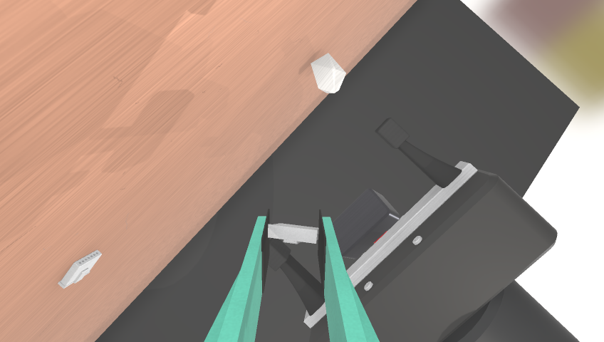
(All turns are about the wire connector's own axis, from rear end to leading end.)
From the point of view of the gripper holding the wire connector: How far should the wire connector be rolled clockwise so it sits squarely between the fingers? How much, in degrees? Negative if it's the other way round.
-6
